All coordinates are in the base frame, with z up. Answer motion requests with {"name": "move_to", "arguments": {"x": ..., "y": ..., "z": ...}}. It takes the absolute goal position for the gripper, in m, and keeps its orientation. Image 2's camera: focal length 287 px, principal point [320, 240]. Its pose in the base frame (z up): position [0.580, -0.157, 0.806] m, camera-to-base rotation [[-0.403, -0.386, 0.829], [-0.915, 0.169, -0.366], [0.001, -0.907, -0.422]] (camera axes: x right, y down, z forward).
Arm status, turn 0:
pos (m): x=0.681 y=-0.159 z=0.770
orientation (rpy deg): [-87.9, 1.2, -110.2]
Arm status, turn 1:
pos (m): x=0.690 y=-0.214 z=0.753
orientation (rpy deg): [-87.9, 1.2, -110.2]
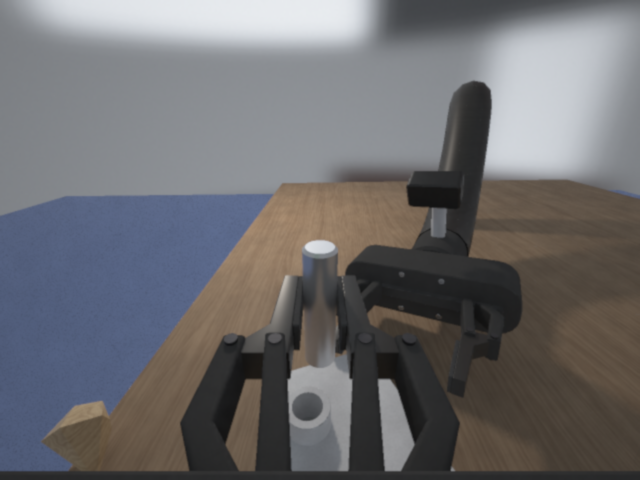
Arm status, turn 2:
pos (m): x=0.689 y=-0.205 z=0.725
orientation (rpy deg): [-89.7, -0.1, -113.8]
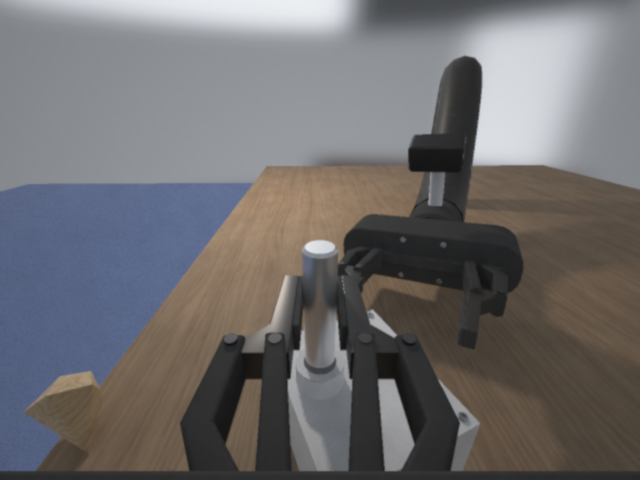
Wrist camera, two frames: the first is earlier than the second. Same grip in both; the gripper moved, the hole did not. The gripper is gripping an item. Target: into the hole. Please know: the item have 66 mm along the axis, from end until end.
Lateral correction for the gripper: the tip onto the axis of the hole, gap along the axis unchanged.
{"name": "move_to", "arguments": {"x": 0.689, "y": -0.205, "z": 0.725}}

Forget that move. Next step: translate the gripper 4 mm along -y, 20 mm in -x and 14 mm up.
{"name": "move_to", "arguments": {"x": 0.669, "y": -0.209, "z": 0.739}}
